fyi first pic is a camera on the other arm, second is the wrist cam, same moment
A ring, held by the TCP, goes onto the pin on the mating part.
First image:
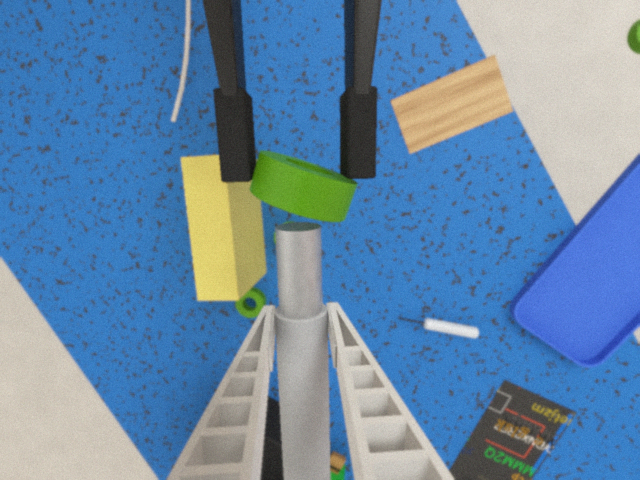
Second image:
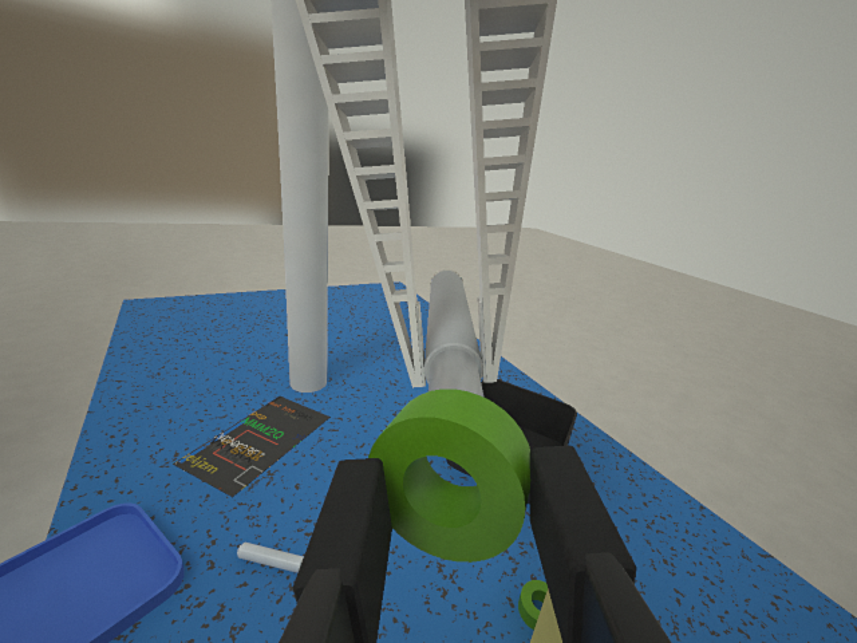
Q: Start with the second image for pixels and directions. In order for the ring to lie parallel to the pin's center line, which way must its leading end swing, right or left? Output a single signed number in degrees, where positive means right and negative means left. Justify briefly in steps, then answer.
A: Leading end at x=459, y=455
10 mm back along its center line: x=443, y=486
If it were straight, that would be at x=461, y=490
The difference has a component of 17.8 px left
At about 5.43 px/mm, that's 17.8 / 5.43 = 3.3 mm
Its rear end leans asin(3.3 / 10) = 19° that way, so its leading end points right
So: -19
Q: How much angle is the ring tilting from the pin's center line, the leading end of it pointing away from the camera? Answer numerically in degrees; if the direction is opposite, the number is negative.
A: 4
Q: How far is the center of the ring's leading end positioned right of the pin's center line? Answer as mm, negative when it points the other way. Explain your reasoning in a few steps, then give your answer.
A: Leading end at x=459, y=455, pin at x=457, y=425
Gap along the axis ≈ 6.4 mm
Pushed straight on, it lands at x=457, y=436
Its miss has a component of 1.1 px left
Scale that way ≈ 4.51 px/mm
Offset = 1.1 / 4.51 = 0.2 mm
So: -0.2
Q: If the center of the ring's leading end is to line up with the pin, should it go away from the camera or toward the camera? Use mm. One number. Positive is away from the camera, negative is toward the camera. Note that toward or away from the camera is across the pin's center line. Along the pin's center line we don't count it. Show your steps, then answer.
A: The second image: leading end at x=459, y=455, pin at x=457, y=425
The first image: leading end at x=298, y=203, pin at x=298, y=226
Let g be the gap along the axis, d the offset away from the second image's camera, and s the offset to the right in the second image
s ≈ -0.3 mm
In the second image it looks 6.0 mm out along the axis: 0.56 g + 0.83 d = 6.0
In the first image it looks 6.9 mm out along the axis: 0.98 g + 0.21 d = 6.9
Solving: g = 6.4 mm, d = 2.9 mm
So: -2.9
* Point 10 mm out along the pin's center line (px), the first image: x=296, y=193
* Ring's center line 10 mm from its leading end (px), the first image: x=307, y=172
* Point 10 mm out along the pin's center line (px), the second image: x=460, y=454
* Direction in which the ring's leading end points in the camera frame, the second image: [0.33, -0.27, 0.91]
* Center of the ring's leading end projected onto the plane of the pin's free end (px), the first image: x=298, y=224
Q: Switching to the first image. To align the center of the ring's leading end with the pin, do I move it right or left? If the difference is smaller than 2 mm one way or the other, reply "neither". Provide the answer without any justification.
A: neither
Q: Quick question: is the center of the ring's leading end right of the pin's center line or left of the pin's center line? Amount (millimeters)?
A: Right, 0.2 mm
